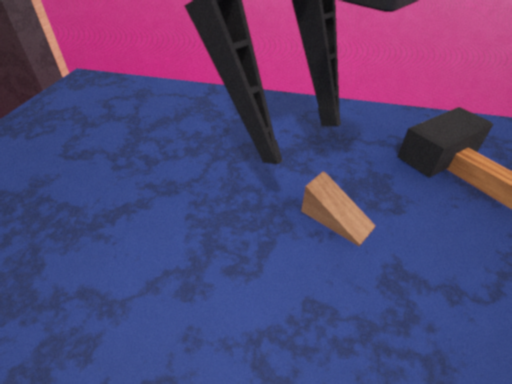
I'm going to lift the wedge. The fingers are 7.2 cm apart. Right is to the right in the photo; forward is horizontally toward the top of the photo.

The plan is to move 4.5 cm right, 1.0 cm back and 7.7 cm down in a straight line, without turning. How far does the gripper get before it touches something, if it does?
About 7.8 cm
